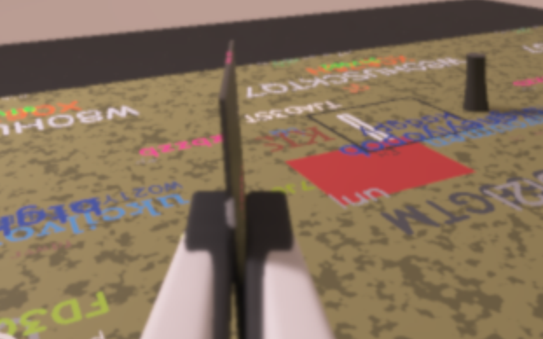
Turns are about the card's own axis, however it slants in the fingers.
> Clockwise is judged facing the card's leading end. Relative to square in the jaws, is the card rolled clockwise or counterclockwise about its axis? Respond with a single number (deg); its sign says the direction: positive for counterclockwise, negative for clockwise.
-5
